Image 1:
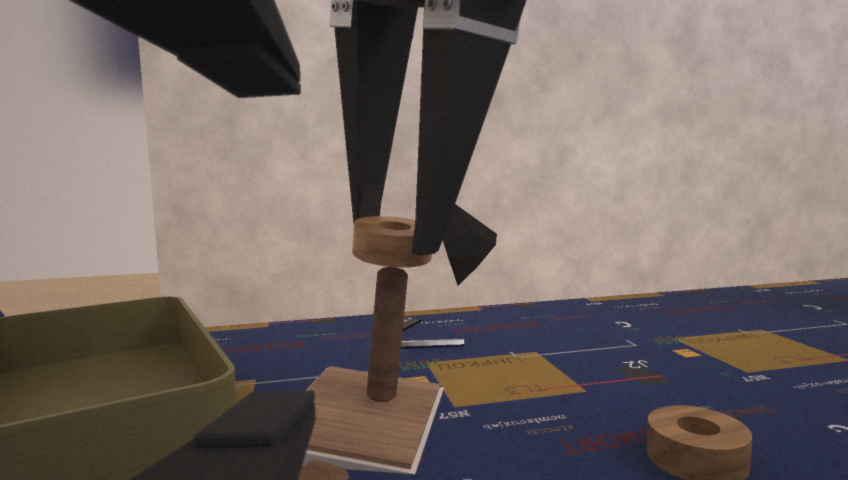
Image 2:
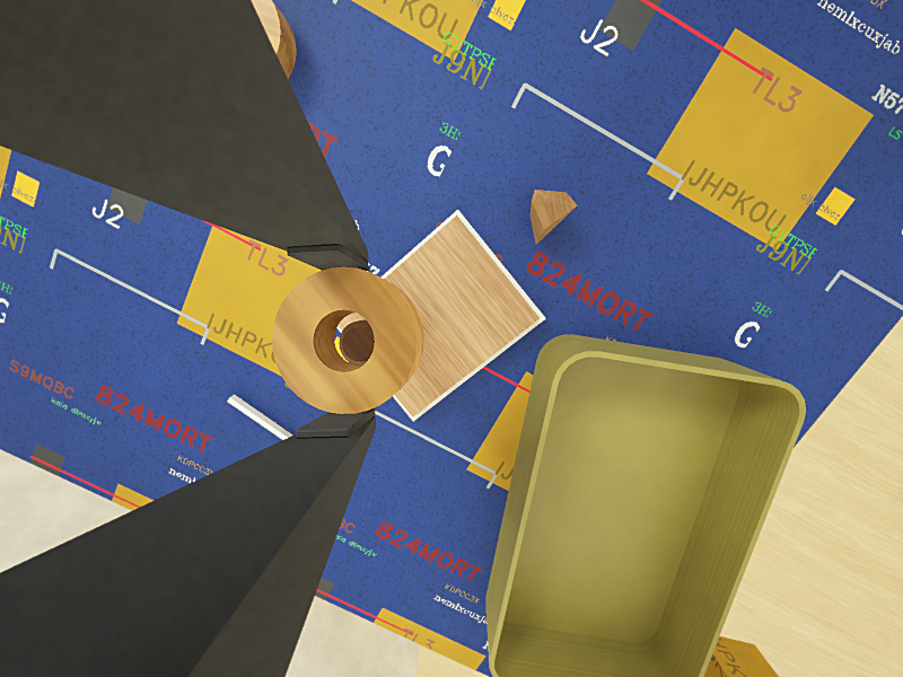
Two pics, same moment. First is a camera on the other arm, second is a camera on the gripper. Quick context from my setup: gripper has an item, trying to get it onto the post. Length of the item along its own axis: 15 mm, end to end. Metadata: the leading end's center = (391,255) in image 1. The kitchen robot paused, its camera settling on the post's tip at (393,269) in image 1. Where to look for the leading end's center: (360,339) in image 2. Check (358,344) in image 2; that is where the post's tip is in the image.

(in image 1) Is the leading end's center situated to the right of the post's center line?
No
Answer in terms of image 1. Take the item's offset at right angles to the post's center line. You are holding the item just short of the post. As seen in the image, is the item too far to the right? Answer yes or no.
No
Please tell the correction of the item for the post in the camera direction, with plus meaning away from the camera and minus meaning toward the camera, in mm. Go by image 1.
+4.6 mm
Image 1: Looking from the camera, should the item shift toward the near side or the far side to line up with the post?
Far side
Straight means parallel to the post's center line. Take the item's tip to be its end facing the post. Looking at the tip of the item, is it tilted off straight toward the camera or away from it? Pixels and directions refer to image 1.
Away
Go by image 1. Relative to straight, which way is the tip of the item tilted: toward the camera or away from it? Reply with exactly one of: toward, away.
away
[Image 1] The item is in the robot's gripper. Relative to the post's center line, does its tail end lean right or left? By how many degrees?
0 degrees
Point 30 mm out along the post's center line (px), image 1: (398,209)
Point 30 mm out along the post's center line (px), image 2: (313,360)
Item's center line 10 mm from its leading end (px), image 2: (349,340)
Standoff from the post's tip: 8.0 mm
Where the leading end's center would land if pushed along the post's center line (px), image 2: (369,336)
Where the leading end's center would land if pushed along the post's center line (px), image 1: (390,271)
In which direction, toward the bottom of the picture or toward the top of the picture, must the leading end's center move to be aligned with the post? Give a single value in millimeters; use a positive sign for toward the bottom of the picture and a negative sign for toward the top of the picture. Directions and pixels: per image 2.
1.5
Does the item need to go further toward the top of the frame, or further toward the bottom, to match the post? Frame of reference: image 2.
Further toward the bottom
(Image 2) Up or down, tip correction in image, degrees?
Up 3°
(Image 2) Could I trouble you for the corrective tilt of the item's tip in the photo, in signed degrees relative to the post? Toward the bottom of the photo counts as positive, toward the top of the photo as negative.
-3°
